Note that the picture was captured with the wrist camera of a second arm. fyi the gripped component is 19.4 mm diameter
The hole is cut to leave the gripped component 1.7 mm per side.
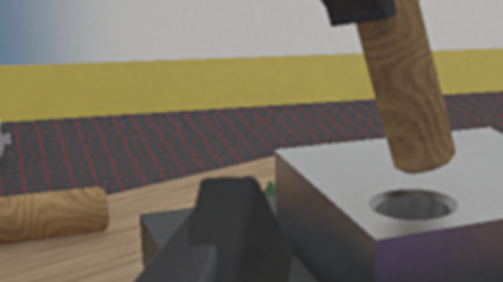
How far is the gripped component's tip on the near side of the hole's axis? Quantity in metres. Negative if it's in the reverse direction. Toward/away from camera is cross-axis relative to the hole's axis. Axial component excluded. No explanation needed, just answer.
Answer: -0.0055
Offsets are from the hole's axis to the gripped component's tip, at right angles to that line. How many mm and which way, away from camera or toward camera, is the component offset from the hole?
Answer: 5.5 mm away from the camera.
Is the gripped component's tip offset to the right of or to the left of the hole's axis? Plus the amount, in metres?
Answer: Right, 0.0034 m
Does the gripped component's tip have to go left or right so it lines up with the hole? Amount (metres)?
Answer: Left, 0.0034 m
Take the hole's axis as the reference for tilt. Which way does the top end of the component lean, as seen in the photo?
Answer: Left
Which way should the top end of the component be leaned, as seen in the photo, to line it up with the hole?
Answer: Right
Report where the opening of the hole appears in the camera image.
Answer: [413, 203]
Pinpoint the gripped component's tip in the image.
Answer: [426, 164]
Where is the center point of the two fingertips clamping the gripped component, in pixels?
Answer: [386, 10]
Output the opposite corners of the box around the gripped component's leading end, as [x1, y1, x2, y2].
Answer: [401, 155, 451, 174]
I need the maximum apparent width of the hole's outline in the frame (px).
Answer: 76 px
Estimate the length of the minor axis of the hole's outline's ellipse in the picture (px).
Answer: 27 px
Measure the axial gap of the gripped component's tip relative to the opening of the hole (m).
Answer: 0.0109 m
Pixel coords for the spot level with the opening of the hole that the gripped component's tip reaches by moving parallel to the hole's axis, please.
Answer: [425, 197]
